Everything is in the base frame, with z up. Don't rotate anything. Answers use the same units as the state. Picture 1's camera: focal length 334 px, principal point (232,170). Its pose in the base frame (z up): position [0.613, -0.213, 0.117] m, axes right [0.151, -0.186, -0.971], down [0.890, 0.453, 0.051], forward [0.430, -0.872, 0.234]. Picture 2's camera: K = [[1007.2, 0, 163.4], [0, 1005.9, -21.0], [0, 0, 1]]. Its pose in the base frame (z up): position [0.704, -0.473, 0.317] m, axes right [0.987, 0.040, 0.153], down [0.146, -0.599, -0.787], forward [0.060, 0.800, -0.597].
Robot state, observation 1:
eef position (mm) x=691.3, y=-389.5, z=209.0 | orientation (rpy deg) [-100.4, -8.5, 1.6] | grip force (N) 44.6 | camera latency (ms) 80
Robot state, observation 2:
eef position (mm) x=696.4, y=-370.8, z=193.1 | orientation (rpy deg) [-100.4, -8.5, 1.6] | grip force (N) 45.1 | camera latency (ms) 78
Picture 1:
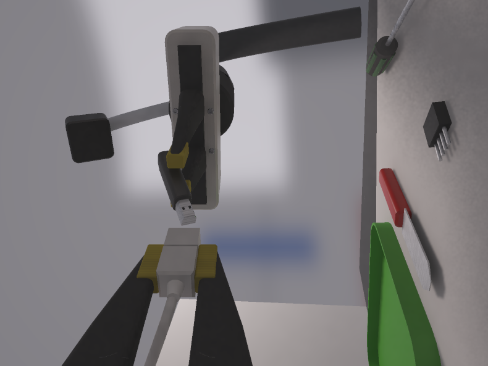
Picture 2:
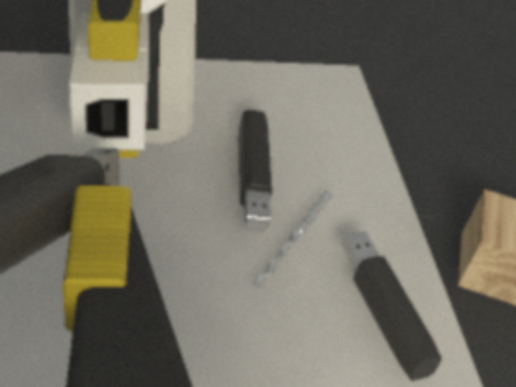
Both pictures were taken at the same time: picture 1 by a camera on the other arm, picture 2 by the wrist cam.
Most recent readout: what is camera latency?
78 ms
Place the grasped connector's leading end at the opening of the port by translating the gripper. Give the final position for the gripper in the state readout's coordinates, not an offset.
x=696.4, y=-355.0, z=190.1
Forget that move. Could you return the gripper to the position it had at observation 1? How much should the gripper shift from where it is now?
x=-5.1, y=-18.7, z=15.9
